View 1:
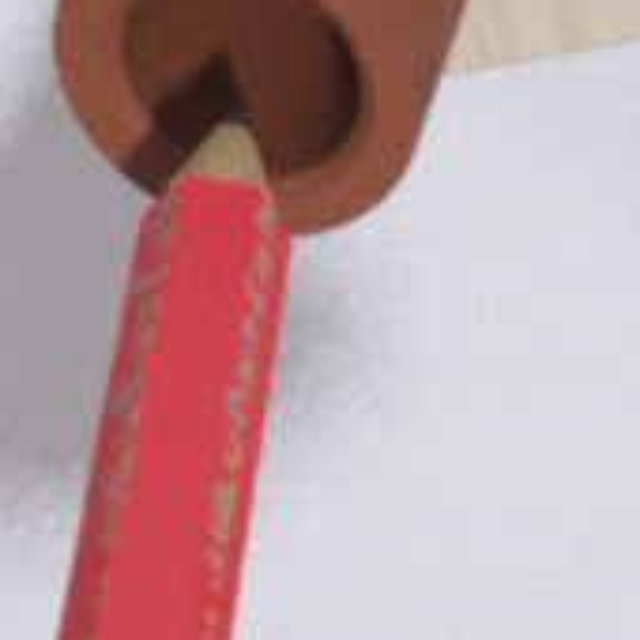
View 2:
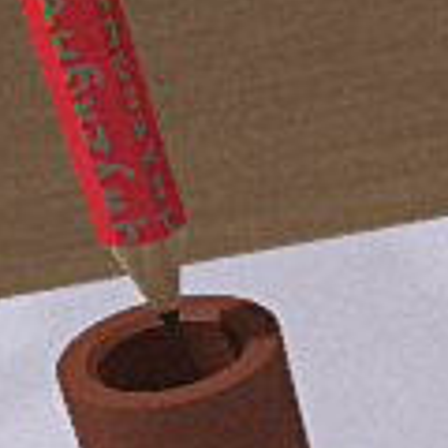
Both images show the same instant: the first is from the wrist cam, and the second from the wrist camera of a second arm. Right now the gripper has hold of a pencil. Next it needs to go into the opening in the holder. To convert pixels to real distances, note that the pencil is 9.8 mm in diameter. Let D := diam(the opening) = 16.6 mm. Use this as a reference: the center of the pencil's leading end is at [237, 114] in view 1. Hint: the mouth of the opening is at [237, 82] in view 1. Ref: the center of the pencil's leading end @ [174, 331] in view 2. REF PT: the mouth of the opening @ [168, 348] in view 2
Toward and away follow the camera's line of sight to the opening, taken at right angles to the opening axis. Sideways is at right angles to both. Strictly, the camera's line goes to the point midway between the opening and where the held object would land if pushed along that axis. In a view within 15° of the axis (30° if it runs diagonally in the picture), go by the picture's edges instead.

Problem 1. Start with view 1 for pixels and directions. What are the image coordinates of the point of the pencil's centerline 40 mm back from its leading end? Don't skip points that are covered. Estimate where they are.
[161, 546]

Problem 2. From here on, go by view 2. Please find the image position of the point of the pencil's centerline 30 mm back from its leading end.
[92, 69]

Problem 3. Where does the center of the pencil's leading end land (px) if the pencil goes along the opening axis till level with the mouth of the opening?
[177, 342]

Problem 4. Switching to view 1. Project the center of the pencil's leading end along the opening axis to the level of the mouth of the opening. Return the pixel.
[242, 102]

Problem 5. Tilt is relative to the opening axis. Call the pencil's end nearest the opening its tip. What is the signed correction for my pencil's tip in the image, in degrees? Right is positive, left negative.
8°

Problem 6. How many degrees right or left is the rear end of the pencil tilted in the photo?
8° right.

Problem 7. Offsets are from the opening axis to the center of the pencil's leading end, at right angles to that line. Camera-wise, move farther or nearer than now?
Nearer

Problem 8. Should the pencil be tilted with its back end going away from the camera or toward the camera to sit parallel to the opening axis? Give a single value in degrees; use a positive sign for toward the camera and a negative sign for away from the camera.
0

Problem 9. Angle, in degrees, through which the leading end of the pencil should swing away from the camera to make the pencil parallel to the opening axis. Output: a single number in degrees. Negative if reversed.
0
